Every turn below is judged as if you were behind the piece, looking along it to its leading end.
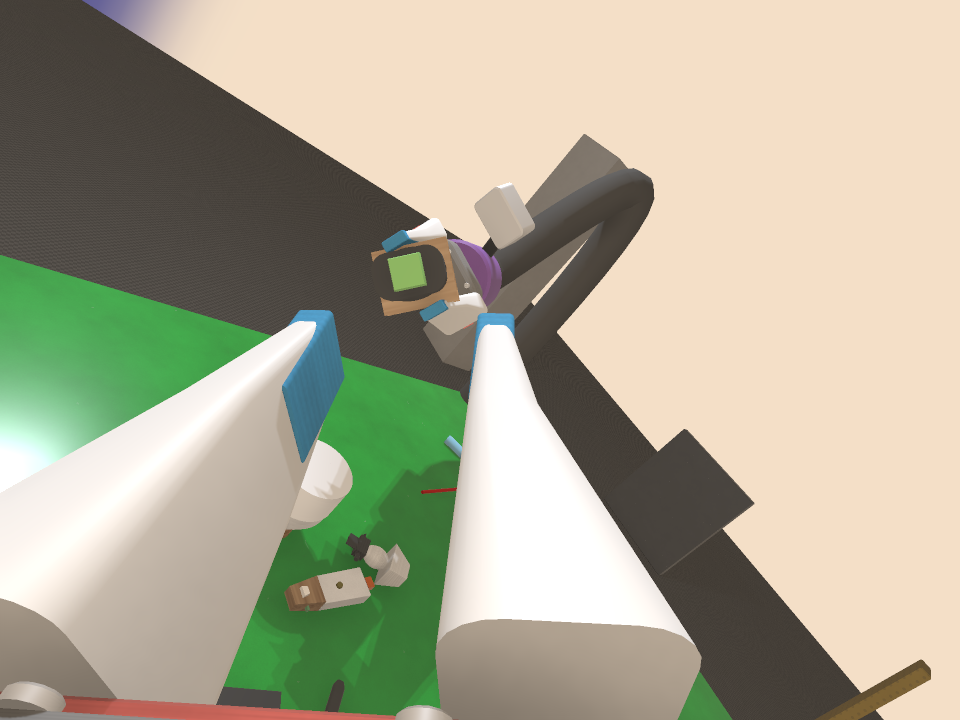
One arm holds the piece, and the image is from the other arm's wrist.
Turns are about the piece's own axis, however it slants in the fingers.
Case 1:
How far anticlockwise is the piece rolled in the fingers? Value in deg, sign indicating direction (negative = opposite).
17

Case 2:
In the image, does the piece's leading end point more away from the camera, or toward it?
toward

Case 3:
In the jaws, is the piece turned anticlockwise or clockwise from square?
anticlockwise
